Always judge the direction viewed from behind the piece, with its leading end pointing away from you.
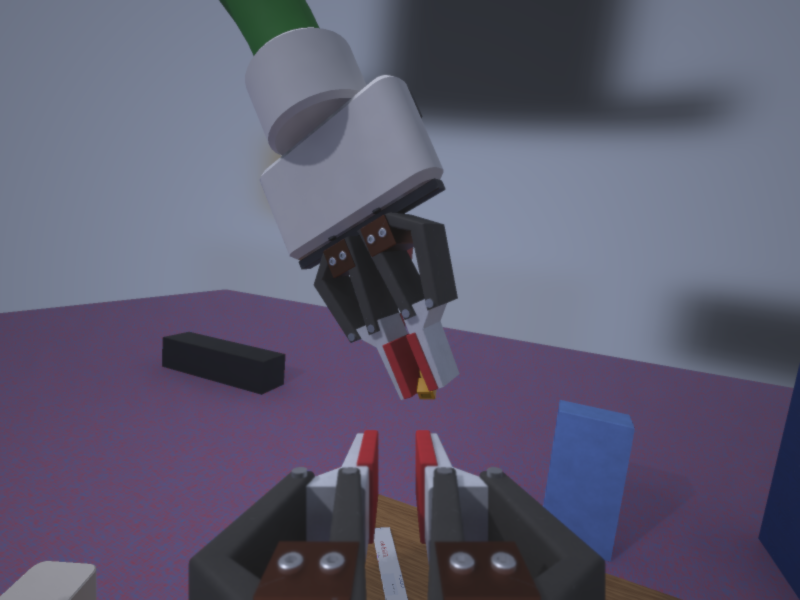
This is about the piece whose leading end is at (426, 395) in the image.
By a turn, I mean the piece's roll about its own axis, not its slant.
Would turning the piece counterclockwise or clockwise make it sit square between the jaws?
clockwise
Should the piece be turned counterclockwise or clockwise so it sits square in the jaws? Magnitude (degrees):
clockwise, 23°
